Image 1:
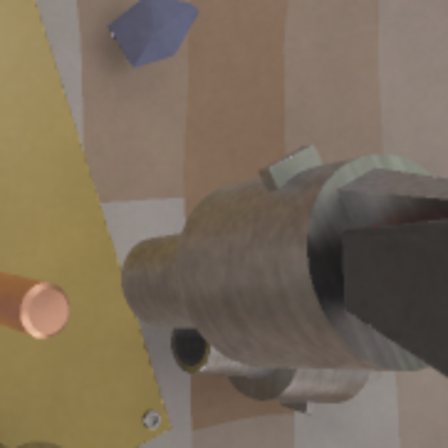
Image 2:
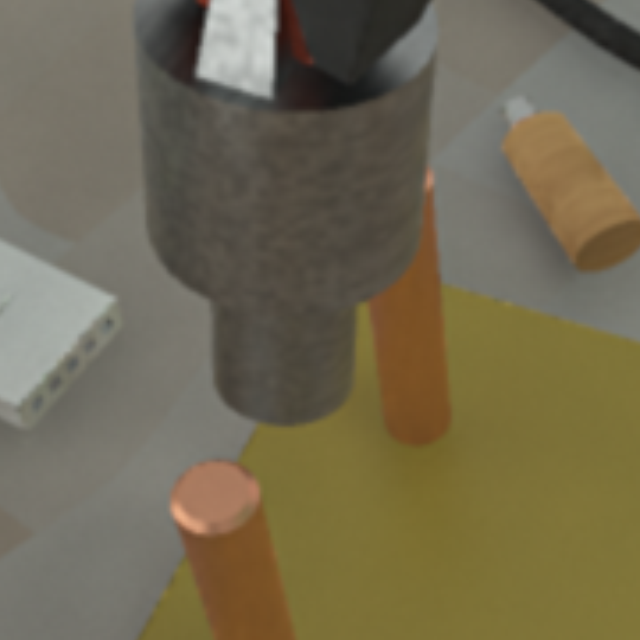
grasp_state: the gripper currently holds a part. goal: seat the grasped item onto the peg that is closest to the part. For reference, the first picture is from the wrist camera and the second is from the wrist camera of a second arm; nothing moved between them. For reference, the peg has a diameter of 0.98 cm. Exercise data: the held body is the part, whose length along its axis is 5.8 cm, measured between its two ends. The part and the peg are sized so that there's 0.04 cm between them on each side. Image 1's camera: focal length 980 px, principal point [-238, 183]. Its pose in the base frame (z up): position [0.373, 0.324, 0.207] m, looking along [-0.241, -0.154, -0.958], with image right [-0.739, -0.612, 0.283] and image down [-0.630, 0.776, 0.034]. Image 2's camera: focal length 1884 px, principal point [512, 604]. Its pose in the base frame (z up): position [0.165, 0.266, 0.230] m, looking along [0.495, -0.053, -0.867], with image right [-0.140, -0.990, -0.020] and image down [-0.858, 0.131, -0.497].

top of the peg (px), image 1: [48, 311]
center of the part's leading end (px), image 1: [159, 282]
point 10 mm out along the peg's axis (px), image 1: [82, 321]
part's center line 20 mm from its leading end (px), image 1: [254, 273]
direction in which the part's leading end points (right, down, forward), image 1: [-0.27, 0.16, 0.95]
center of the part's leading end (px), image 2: [283, 377]
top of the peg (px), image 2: [213, 491]
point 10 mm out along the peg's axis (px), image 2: [198, 439]
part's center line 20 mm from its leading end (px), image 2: [285, 222]
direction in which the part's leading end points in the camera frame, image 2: [-0.10, 0.62, 0.78]
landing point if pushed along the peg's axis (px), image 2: [306, 485]
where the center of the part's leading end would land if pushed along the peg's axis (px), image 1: [83, 268]
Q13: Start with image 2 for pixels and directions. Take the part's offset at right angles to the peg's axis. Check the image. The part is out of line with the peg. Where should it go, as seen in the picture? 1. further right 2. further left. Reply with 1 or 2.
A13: 2
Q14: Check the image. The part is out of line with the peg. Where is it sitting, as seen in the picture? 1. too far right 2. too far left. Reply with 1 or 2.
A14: 1
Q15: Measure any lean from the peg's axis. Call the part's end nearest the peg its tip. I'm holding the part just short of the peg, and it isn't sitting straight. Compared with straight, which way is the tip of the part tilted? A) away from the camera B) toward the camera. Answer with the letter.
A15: B
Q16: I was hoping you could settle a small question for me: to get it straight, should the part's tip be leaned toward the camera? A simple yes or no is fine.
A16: No
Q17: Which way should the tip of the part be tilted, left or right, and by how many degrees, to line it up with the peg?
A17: Right, 8.9 degrees
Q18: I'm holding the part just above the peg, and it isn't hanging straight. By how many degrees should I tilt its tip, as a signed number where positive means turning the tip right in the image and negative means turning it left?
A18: 8.9°
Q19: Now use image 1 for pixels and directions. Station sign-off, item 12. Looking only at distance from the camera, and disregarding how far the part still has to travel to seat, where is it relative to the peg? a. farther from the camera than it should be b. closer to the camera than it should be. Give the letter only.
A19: a
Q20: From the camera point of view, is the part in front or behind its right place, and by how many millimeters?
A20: Behind, 5.0 mm
